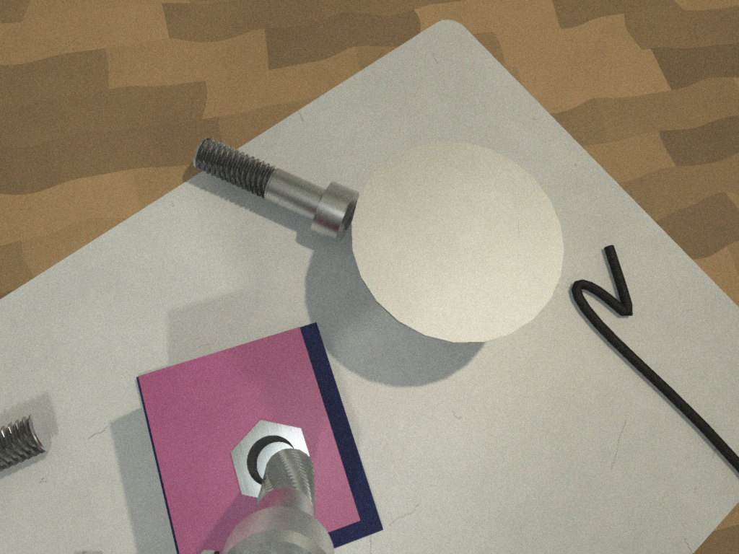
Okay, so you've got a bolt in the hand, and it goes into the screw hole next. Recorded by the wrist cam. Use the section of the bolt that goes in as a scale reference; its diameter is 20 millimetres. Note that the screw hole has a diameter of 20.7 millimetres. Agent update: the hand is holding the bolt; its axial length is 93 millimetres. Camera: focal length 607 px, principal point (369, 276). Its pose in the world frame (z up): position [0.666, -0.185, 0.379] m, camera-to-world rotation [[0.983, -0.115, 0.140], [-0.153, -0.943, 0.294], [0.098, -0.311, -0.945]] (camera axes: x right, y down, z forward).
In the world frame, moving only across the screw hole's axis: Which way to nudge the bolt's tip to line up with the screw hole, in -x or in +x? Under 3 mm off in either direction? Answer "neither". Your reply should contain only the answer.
-x
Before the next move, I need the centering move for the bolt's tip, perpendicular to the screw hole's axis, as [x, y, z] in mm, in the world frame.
[-7.1, 5.6, 0.0]
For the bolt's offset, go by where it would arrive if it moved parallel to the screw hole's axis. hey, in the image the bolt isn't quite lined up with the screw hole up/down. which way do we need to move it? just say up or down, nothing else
up
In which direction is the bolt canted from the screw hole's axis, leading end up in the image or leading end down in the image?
Up
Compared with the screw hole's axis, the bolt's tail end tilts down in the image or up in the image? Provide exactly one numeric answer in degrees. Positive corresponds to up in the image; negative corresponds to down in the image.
-19
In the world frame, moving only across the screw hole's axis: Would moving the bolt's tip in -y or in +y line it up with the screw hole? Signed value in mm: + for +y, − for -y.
5.6
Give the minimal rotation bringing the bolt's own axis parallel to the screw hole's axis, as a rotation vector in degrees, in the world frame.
[-18, 3, 0]
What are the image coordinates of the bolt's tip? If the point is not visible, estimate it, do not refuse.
(290, 471)
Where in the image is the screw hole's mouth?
(272, 460)
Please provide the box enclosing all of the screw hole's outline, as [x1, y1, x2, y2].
[247, 435, 296, 486]
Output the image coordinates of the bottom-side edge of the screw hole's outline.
(270, 486)
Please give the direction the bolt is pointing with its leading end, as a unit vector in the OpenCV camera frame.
[-0.09, -0.01, 1.00]
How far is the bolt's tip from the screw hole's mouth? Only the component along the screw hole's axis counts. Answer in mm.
Can't tell exactly from nearly end-on: probably 0 to 20 mm. A look from the side would settle it.
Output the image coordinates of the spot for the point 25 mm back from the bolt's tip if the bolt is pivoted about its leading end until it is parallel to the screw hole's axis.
(288, 471)
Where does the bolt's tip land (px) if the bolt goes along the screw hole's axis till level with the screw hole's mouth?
(290, 471)
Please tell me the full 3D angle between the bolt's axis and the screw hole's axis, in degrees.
19
